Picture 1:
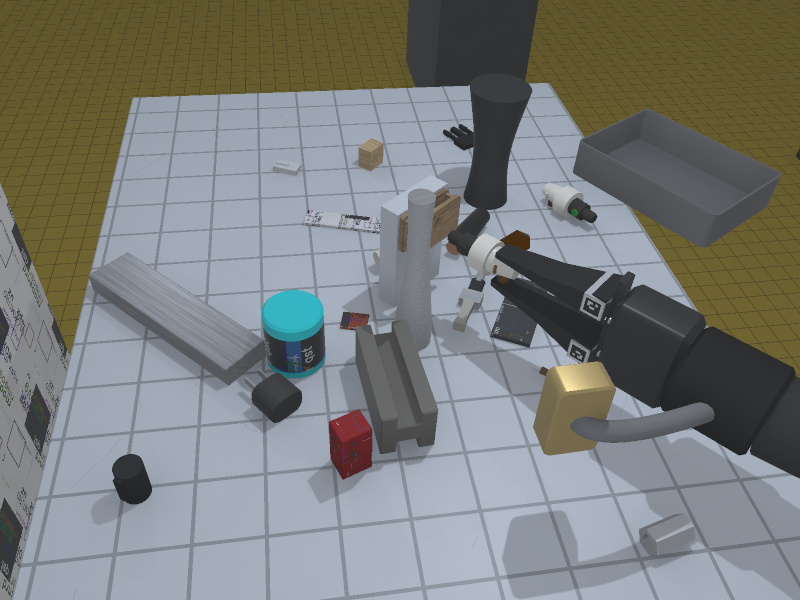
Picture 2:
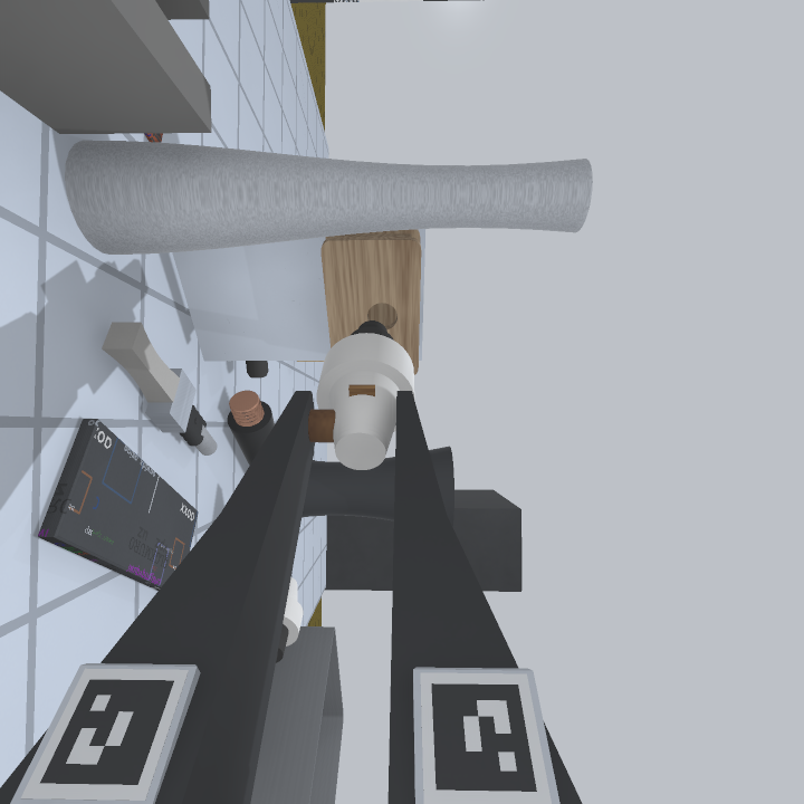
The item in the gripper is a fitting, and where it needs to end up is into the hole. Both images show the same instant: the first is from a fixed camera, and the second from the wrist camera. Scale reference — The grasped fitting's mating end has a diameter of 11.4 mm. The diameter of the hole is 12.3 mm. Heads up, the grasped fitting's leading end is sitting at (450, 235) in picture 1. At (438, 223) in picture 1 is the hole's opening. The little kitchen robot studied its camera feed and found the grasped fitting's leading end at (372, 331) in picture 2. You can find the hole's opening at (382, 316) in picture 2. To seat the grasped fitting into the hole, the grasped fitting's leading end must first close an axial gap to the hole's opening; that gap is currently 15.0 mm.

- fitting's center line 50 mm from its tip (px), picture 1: (499, 262)
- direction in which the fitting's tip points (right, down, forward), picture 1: [-0.75, -0.47, 0.46]
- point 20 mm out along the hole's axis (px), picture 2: (380, 341)
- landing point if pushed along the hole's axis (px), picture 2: (374, 312)
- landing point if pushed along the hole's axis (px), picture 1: (436, 227)
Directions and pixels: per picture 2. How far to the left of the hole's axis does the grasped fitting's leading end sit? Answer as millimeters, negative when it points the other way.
3
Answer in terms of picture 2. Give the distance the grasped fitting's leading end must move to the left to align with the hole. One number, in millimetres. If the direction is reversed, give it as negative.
-3
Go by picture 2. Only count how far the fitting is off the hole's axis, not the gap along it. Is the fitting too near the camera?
Yes
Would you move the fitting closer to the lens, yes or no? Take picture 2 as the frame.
No
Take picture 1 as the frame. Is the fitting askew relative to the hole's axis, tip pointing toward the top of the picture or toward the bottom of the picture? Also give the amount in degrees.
0°
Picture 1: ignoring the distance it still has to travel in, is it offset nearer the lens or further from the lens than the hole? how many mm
further from the lens, 1 mm
